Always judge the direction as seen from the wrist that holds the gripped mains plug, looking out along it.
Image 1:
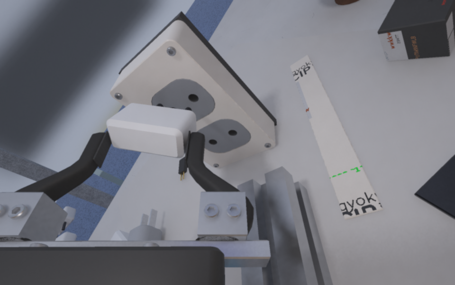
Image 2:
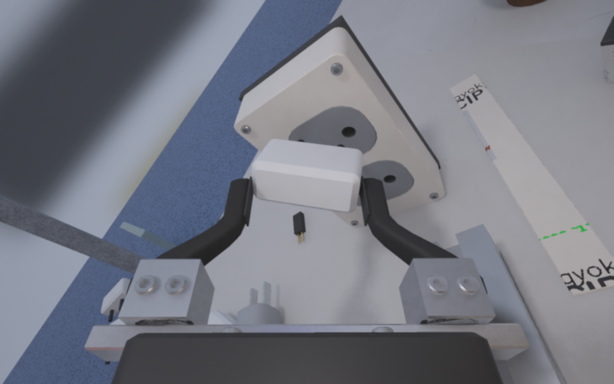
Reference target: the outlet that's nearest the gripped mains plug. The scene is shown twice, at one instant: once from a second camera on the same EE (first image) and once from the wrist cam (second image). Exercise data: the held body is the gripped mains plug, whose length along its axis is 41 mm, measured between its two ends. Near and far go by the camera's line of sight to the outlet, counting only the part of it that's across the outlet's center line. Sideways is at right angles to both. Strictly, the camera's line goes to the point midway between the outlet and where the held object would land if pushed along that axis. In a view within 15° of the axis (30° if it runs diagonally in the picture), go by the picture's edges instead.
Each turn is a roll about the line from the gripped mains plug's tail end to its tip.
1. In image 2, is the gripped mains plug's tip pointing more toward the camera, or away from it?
Away

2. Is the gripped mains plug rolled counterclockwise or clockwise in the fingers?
Clockwise
